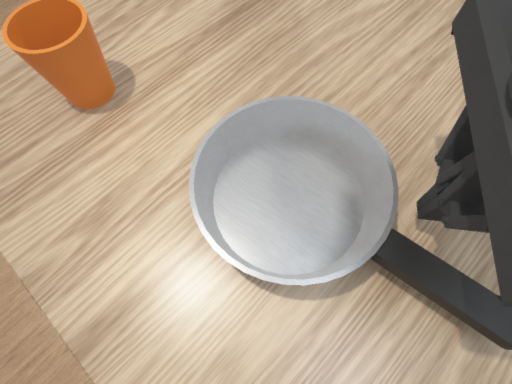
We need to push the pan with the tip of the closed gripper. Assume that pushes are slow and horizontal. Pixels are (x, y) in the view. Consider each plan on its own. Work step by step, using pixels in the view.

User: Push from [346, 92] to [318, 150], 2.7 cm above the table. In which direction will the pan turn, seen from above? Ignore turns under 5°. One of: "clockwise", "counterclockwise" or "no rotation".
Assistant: Center of mass: [296, 198]
The line of the push goes through the center of mass.
That leaves almost no lever to turn it.
Answer: no rotation

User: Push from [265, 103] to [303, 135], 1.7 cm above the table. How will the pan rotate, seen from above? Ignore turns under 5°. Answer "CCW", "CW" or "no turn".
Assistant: Center of mass: [296, 198]
Looking along the push, its line passes 4.4 cm left of the center of mass.
Pushing on the left turns it clockwise.
Answer: CW

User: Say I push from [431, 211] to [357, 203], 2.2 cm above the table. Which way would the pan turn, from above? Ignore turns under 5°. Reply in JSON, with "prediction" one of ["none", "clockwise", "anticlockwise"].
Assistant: Center of mass: [296, 198]
Looking along the push, its line passes 0.3 cm left of the center of mass.
That leaves almost no lever to turn it.
Answer: {"prediction": "none"}

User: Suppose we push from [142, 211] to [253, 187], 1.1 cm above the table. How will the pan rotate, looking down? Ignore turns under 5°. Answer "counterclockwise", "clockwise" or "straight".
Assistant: Center of mass: [296, 198]
Looking along the push, its line passes 1.8 cm left of the center of mass.
Pushing on the left turns it clockwise.
Answer: clockwise

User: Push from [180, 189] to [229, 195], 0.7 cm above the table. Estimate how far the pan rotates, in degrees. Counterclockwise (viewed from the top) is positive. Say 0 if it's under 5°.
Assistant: Center of mass: [296, 198]
Looking along the push, its line passes 0.1 cm right of the center of mass.
That leaves almost no lever to turn it.
Answer: 0
